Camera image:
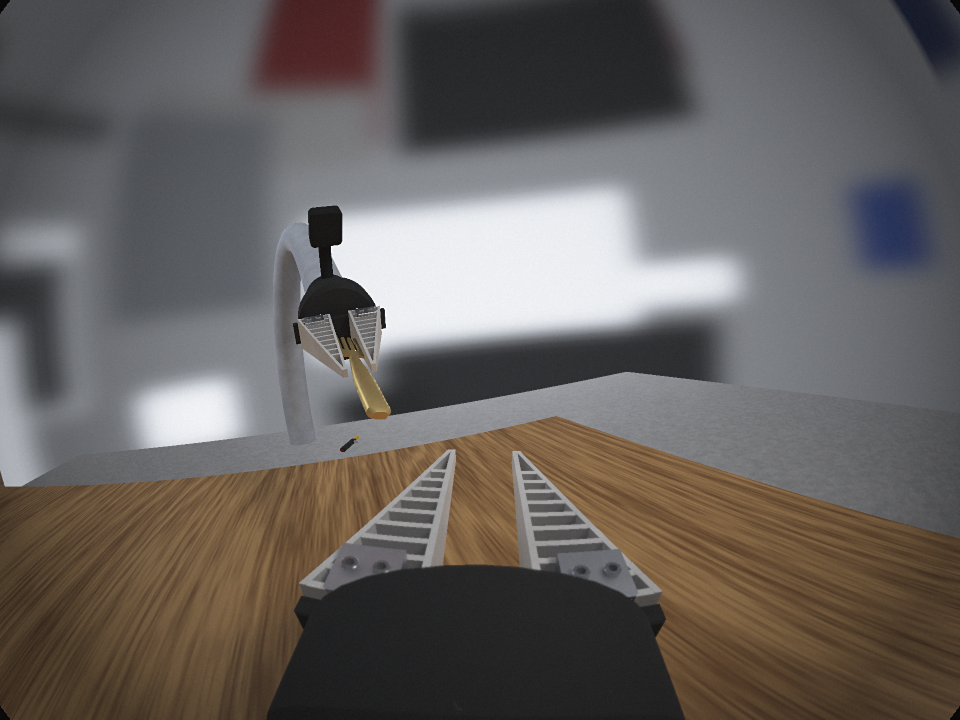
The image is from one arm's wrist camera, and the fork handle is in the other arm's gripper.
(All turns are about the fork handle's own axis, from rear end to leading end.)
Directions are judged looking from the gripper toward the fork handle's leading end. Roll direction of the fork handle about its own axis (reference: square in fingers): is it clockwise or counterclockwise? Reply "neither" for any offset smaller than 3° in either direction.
counterclockwise
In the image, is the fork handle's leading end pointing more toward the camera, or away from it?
toward
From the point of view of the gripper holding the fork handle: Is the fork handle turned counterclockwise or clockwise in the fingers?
counterclockwise
